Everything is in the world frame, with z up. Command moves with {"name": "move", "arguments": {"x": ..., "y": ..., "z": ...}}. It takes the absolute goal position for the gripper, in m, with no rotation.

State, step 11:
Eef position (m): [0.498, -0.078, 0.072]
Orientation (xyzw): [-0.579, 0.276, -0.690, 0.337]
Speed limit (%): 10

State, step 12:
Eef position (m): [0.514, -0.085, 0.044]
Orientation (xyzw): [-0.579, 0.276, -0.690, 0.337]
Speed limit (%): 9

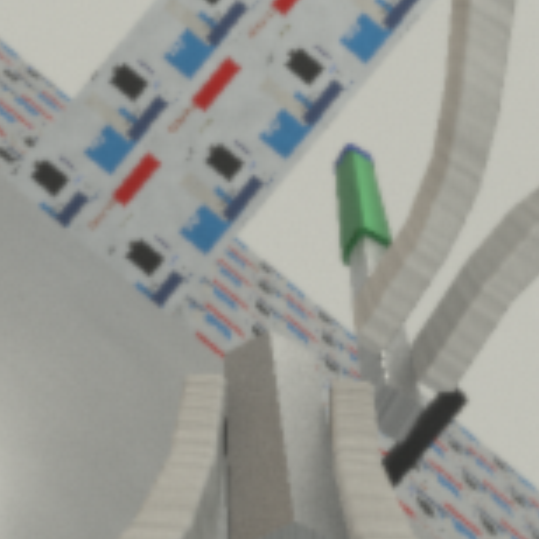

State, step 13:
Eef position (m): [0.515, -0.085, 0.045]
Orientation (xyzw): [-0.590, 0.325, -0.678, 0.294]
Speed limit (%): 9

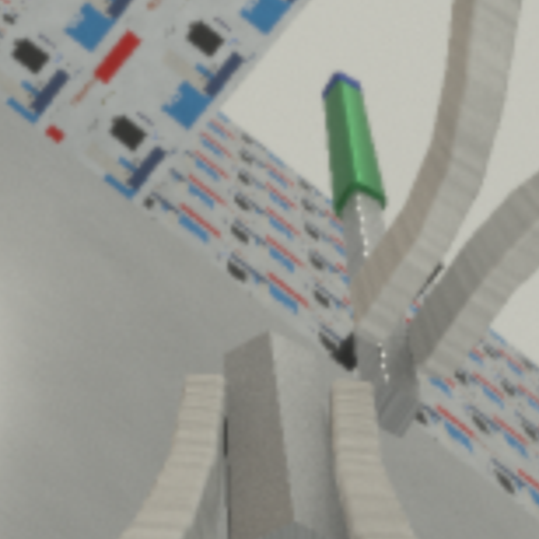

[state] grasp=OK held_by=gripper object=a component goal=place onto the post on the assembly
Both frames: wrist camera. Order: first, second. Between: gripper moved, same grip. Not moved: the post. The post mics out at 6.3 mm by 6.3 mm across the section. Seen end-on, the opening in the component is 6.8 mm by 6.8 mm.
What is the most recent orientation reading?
[-0.590, 0.325, -0.678, 0.294]
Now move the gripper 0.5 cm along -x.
{"name": "move", "arguments": {"x": 0.510, "y": -0.085, "z": 0.045}}
